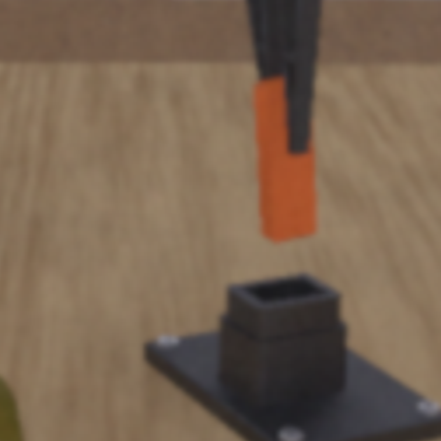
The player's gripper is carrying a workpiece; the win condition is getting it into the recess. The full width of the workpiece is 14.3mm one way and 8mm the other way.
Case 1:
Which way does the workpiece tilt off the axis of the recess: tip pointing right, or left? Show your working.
Tip at (289, 236)
30 mm back along its center line: (284, 136)
If it were straight, that would be at (292, 136)
The difference has a component of 7.5 px left
At about 3.51 px/mm, that's 7.5 / 3.51 = 2.1 mm
Its back end leans asin(2.1 / 30) = 4° that way, so its tip points right
=> Right
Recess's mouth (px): (284, 290)
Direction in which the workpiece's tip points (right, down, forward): [0.05, 0.97, 0.24]
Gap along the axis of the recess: 19.4 mm
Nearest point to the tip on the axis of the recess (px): (285, 227)
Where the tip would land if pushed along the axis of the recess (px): (287, 300)
